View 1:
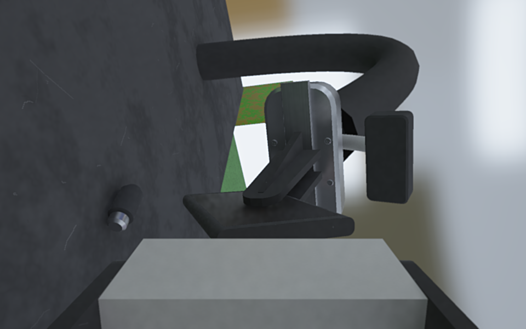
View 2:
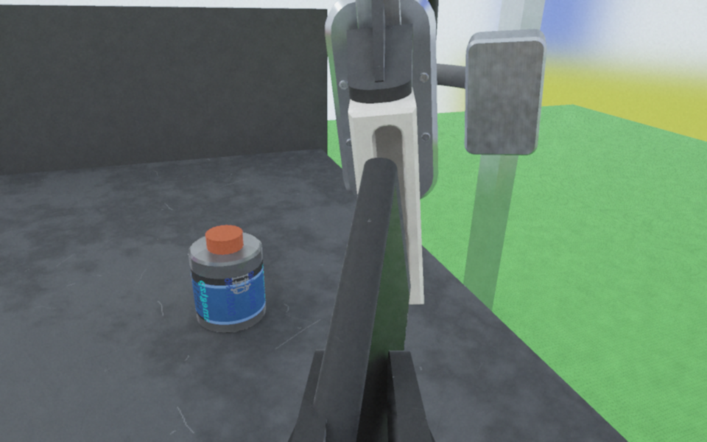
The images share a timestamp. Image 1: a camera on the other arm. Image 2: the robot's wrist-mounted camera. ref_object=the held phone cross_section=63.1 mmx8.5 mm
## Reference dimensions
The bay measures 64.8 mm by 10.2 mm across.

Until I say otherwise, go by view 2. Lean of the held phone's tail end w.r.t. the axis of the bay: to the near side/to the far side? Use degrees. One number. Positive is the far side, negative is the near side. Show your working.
Tip at (390, 234)
50 mm back along its center line: (365, 403)
If it were straight, that would be at (395, 363)
The difference has a component of 52.2 px to the far side
At about 3.08 px/mm, that's 52.2 / 3.08 = 16.9 mm
Its tail end leans asin(16.9 / 50) = 20° that way, so its tip points to the near side
So: 20

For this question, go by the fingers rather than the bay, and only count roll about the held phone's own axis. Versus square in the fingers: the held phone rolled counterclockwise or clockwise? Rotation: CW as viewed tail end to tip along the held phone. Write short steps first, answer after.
Across its tip, its midline runs from (376, 233) to (405, 234)
Square in the fingers, that would run from (376, 232) to (405, 236)
So it's rolled about 8° counterclockwise
So: counterclockwise

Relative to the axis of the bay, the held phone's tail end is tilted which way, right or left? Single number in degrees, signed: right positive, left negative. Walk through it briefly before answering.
Tip at (390, 234)
50 mm back along its center line: (365, 403)
If it were straight, that would be at (395, 363)
The difference has a component of 32.9 px left
At about 4.5 px/mm, that's 32.9 / 4.5 = 7.3 mm
Its tail end leans asin(7.3 / 50) = 8° that way, so its tip points right
So: -8

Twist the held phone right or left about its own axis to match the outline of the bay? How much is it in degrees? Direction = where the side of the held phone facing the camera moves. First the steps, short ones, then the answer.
Across its tip, its midline runs from (376, 233) to (405, 234)
Matched to the bay, that would run from (376, 233) to (405, 235)
So it's rolled about 1° left
So: 1° right

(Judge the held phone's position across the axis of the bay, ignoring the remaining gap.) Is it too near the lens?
Yes

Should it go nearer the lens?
No
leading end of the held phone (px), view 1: (290, 233)
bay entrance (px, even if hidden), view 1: (271, 262)
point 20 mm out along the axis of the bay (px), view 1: (269, 238)
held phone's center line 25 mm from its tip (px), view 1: (269, 220)
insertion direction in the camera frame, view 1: [0.00, 0.23, -0.97]
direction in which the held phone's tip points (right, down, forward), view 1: [0.33, 0.06, -0.94]
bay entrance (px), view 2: (392, 213)
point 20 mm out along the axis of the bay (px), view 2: (394, 245)
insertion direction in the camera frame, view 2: [0.05, -0.52, 0.85]
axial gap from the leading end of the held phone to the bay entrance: 26.8 mm
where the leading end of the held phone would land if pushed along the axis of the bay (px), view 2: (389, 192)
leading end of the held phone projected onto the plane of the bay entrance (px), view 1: (296, 264)

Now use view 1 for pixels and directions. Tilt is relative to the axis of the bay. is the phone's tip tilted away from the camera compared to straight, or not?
no

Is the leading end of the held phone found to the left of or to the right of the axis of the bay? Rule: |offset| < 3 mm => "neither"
right

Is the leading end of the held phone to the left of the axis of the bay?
no
